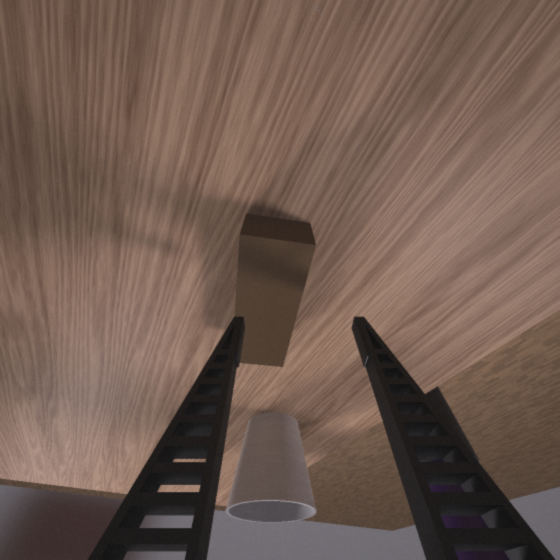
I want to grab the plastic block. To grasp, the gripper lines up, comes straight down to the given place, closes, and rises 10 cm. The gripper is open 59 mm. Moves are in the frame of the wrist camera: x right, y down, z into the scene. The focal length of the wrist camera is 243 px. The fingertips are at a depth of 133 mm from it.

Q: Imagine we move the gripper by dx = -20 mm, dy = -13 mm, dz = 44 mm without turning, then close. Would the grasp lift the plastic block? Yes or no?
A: Yes

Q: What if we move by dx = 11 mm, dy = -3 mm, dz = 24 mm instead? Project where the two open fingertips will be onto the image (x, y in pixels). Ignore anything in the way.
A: (266, 311) and (357, 311)
